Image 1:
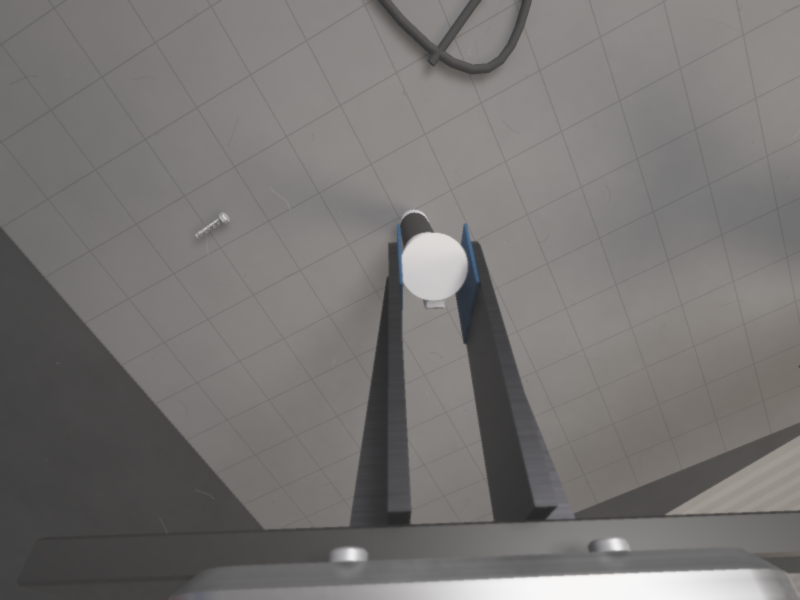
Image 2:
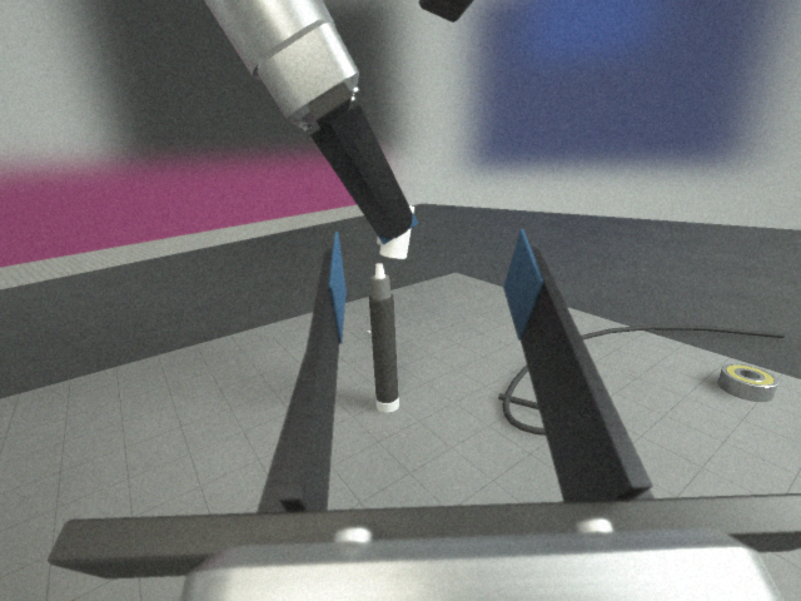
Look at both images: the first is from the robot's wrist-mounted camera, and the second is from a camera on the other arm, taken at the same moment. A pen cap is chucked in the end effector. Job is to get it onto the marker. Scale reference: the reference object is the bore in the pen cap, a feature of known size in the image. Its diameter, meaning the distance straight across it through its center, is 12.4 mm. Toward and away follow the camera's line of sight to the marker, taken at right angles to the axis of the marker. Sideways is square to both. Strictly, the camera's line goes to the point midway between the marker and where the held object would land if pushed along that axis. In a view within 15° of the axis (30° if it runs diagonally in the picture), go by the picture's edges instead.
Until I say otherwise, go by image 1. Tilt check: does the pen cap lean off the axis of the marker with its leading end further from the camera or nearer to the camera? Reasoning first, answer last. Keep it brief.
If it were straight, the pen cap would be seen about 16° from end-on
It's seen about 5° from end-on
Its tail end leans 16 - 5 = 11° nearer to the camera, so its leading end points further from the camera
So: further
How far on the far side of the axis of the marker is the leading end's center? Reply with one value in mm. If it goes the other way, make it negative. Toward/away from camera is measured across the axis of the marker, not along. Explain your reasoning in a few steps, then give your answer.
Image 1: leading end at (427, 259), marker at (434, 282)
Image 2: leading end at (393, 255), marker at (379, 264)
Let g be the gap along the axis, d the offset away from image 1's camera, and s the offset to the right in image 1
s ≈ 0.6 mm
In image 1 it looks -7.1 mm out along the axis: 0.33 g + 0.94 d - 0.01 s = -7.1
In image 2 it looks 4.4 mm out along the axis: 0.96 g - 0.11 d - 0.25 s = 4.4
Solving: g = 3.7 mm, d = -8.9 mm
So: -8.9
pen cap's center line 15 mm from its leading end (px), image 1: (430, 262)
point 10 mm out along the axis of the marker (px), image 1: (437, 293)
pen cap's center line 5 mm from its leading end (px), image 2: (394, 247)
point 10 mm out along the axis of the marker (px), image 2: (378, 247)
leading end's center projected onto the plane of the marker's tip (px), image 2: (393, 261)
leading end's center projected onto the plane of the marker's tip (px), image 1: (426, 255)
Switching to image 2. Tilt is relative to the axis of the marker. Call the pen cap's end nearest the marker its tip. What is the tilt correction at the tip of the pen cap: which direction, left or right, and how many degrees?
Right, 11°
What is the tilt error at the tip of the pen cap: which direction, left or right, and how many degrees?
Left, 11°
